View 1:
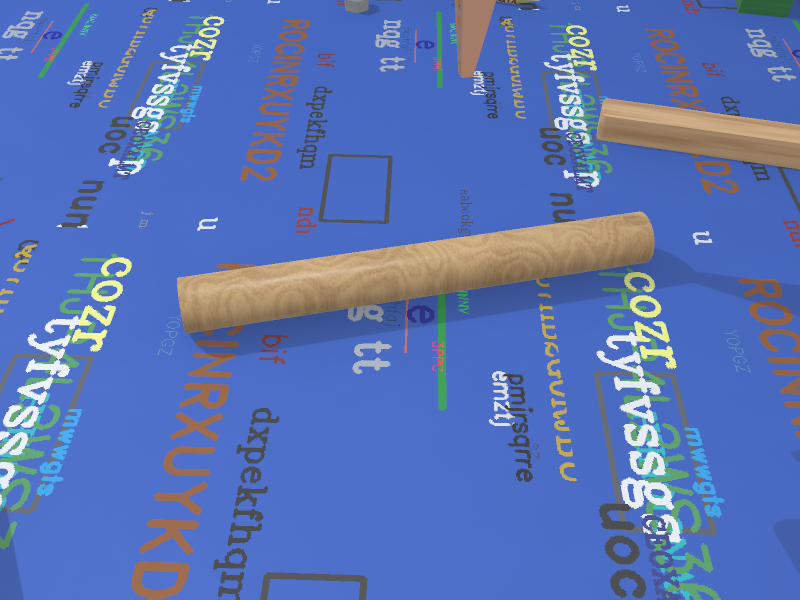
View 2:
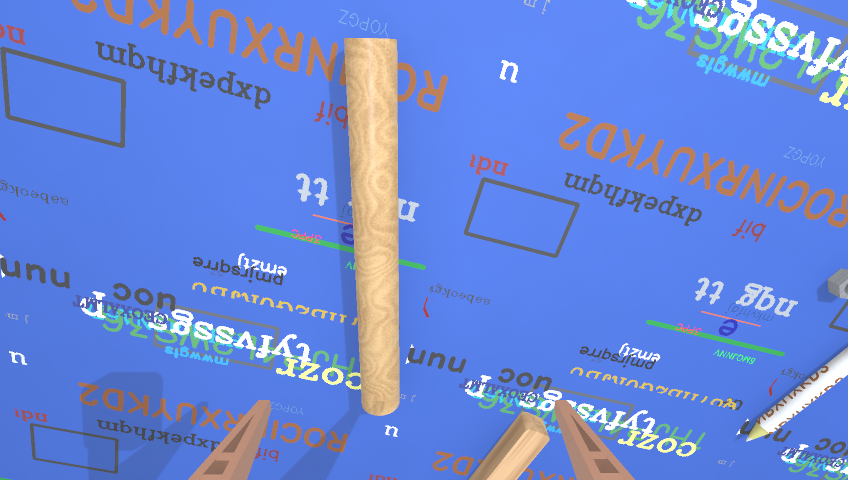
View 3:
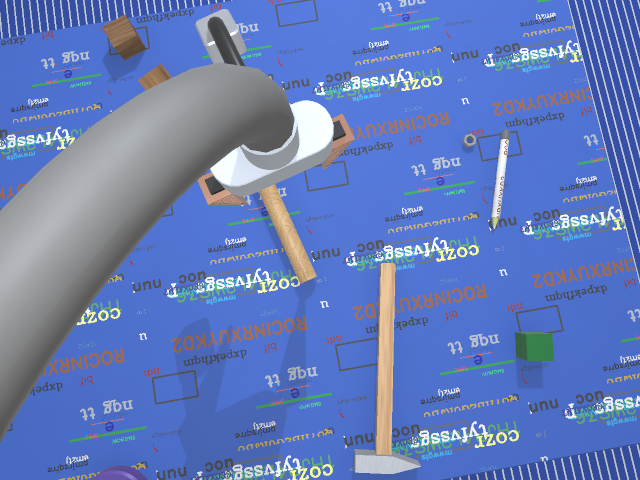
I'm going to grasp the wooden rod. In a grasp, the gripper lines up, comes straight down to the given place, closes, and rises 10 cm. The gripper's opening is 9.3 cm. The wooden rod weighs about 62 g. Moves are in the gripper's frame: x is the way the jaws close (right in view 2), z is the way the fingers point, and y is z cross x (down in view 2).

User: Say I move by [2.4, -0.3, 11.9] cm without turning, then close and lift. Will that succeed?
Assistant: No.

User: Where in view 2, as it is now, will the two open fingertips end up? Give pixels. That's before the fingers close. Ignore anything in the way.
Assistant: [375, 249] and [536, 251]

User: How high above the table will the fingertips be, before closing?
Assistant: 0.7 cm

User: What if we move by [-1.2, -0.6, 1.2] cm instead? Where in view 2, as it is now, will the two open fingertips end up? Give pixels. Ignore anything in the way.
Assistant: [242, 366] and [512, 367]
